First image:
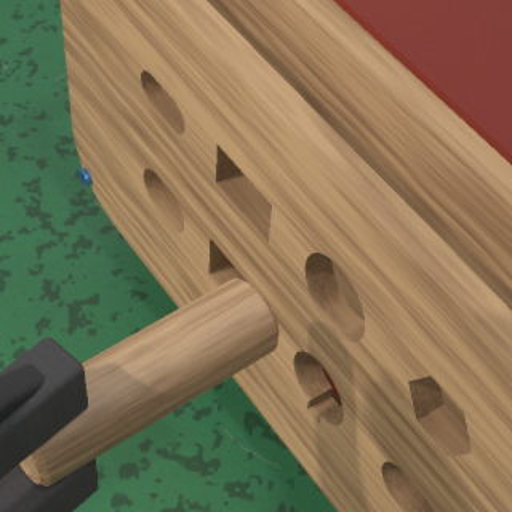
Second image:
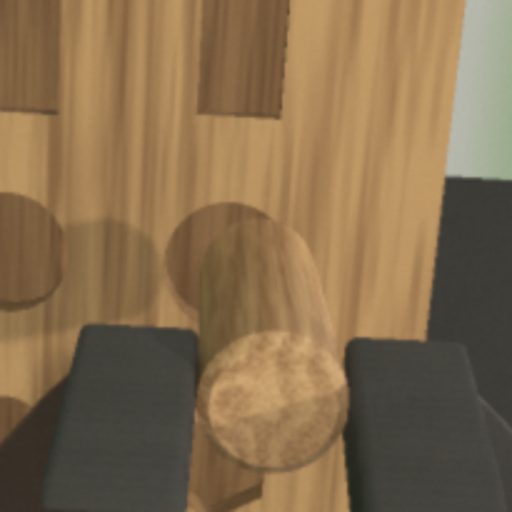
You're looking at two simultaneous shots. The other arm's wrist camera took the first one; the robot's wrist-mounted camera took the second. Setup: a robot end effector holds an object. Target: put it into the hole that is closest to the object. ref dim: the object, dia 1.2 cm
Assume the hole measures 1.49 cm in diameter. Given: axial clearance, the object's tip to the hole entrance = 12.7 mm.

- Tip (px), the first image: (257, 312)
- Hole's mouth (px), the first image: (334, 297)
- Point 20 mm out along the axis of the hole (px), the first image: (223, 357)
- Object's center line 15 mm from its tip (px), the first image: (173, 361)
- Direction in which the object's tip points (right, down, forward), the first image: [0.80, -0.44, 0.41]
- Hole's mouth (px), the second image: (228, 267)
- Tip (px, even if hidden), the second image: (257, 272)
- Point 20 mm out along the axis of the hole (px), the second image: (226, 307)
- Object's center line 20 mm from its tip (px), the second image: (264, 330)
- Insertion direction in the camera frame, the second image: [0.05, -0.33, 0.94]
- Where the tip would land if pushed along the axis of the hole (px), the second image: (256, 249)
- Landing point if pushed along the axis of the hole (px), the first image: (327, 275)
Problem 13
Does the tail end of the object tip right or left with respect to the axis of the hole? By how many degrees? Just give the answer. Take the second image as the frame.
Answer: 1.2° right
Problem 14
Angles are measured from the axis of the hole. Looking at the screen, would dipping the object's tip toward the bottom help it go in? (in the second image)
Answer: Yes
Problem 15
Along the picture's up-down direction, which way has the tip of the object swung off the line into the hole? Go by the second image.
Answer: Upward
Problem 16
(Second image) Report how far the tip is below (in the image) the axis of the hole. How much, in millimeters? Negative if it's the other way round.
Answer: -2
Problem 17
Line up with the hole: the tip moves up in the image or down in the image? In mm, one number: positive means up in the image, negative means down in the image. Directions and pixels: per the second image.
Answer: -2
